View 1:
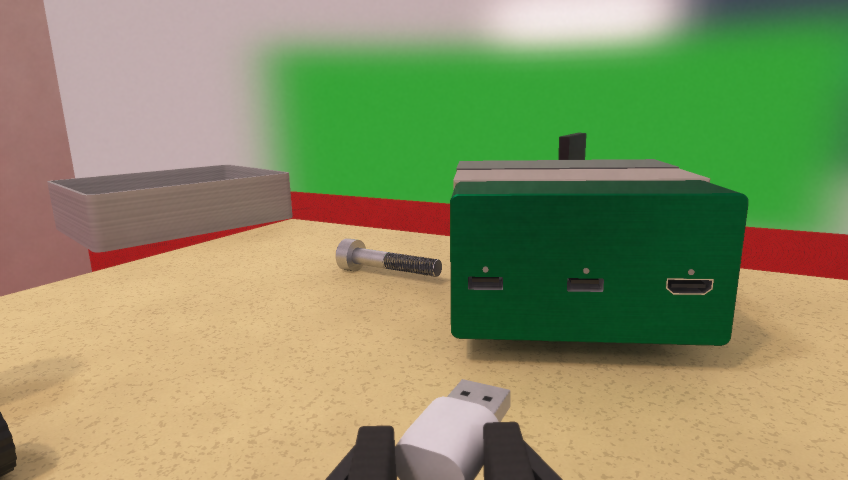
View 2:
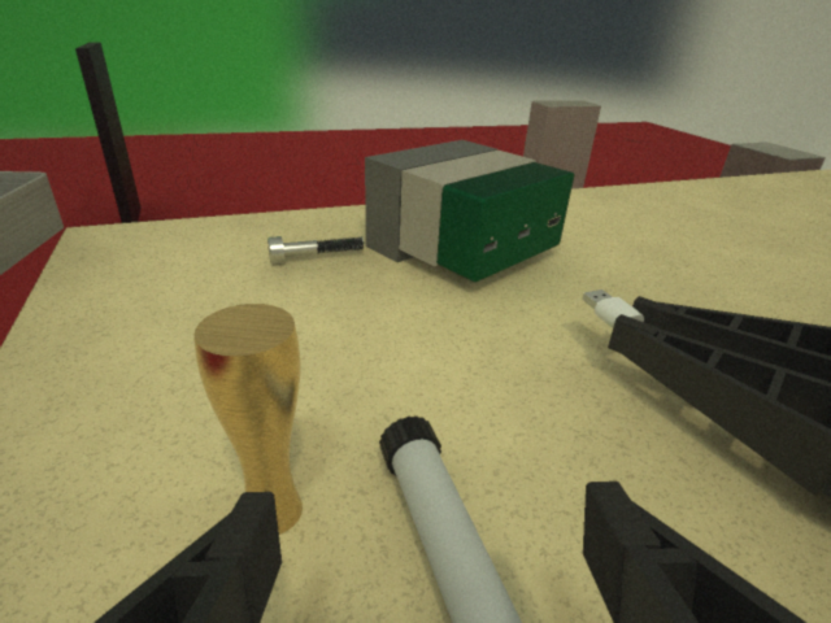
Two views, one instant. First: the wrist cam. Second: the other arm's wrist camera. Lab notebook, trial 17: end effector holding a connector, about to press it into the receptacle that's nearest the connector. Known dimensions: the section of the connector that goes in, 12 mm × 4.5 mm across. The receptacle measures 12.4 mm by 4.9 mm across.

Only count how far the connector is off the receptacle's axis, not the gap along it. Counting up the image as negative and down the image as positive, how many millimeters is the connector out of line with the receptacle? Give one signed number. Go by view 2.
+3 mm
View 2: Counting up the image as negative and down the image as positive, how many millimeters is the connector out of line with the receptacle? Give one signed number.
+3 mm
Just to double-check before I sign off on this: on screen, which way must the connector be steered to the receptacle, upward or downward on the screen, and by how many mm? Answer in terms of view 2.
Upward, 3 mm
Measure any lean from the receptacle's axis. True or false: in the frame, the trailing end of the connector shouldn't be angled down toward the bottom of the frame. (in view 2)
True
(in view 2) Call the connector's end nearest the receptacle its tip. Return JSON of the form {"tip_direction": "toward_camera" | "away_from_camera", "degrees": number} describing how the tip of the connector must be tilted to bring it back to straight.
{"tip_direction": "toward_camera", "degrees": 19}
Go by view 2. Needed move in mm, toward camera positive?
1 mm
